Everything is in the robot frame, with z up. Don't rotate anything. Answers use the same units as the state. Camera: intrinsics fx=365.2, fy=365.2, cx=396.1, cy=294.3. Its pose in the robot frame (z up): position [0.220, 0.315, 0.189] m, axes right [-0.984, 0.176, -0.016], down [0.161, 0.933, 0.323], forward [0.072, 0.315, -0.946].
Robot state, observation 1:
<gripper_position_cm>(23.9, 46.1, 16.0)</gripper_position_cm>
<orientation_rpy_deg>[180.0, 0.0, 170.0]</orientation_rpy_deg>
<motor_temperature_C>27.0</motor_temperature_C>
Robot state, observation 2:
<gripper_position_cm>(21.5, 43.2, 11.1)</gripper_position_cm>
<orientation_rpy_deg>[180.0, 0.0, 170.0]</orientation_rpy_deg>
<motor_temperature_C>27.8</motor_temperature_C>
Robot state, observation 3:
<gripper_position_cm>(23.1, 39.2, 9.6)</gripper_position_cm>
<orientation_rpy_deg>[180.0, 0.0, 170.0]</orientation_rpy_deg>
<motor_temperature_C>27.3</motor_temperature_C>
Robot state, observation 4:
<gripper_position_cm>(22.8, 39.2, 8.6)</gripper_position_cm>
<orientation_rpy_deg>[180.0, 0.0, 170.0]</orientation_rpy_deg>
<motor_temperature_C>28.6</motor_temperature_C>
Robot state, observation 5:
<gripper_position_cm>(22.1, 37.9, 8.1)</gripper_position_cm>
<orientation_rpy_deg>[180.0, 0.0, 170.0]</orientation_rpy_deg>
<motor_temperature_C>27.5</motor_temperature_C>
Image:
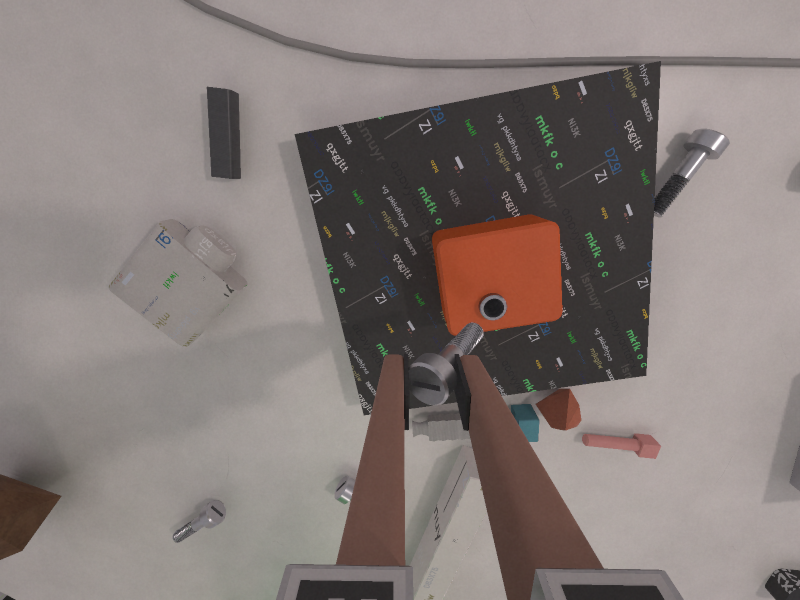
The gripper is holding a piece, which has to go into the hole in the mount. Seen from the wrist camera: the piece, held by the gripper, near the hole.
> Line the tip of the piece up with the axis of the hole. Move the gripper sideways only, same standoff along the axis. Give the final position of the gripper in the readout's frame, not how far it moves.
(21.0, 37.6, 8.1)
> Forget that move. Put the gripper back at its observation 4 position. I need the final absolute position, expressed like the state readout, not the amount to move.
(22.8, 39.2, 8.6)
